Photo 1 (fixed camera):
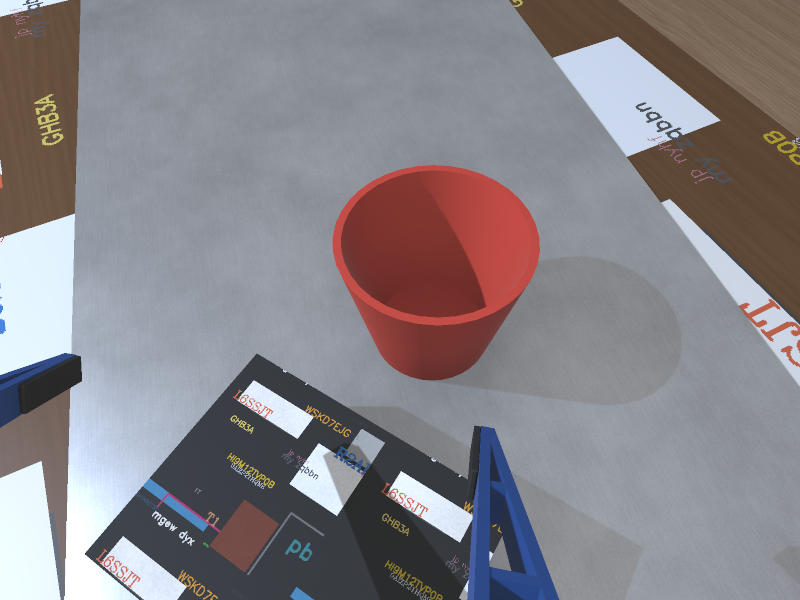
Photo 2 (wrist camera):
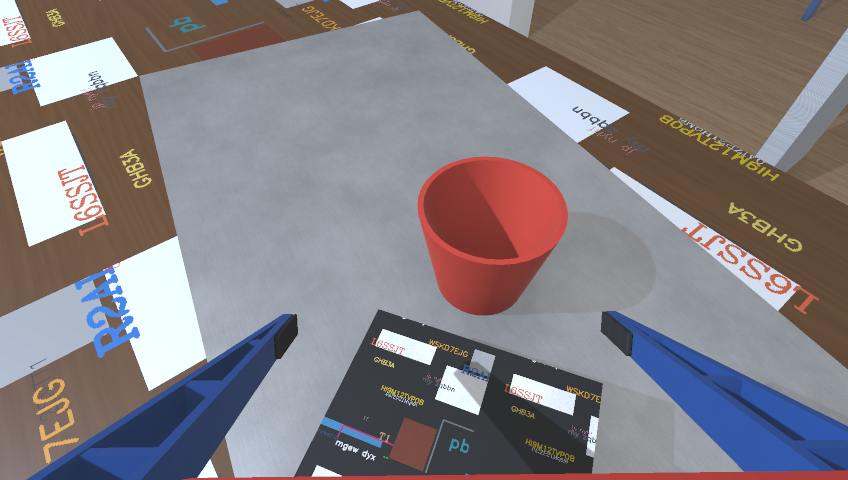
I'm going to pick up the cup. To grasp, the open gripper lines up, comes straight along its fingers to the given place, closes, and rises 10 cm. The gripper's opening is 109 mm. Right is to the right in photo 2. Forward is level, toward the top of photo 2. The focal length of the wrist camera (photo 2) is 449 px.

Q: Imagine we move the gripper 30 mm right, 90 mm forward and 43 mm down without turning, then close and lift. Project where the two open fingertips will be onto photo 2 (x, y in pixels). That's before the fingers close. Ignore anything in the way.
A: (396, 220) and (591, 218)

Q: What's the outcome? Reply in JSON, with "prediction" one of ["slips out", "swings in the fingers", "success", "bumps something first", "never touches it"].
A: {"prediction": "success"}

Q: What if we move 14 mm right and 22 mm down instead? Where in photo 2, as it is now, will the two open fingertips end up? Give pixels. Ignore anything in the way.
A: (344, 351) and (618, 349)

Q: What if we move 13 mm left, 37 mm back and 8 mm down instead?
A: (242, 438) and (582, 435)

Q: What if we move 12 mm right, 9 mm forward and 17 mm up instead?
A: (327, 275) and (644, 272)

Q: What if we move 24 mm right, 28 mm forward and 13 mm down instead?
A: (374, 280) and (632, 278)
